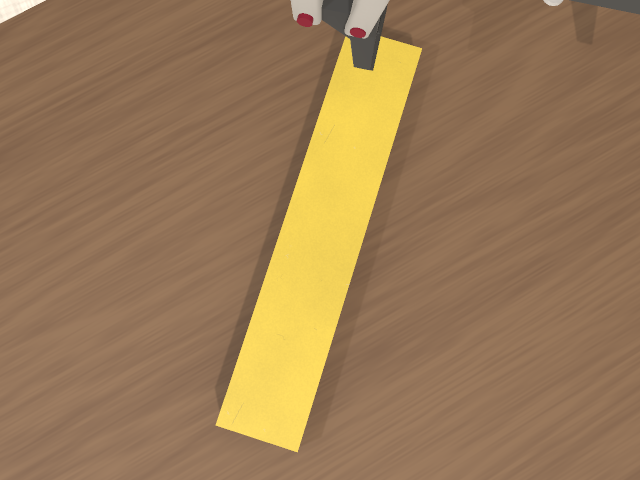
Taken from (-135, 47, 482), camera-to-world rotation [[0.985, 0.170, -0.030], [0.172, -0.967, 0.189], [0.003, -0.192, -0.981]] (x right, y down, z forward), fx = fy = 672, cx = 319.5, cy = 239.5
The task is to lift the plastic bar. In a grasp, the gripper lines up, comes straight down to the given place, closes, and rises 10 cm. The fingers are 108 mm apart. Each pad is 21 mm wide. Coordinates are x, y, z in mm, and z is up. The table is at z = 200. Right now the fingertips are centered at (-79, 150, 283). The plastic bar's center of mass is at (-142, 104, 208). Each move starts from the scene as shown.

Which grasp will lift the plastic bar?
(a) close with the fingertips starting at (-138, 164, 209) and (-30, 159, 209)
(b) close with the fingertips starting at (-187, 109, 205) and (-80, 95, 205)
(b)
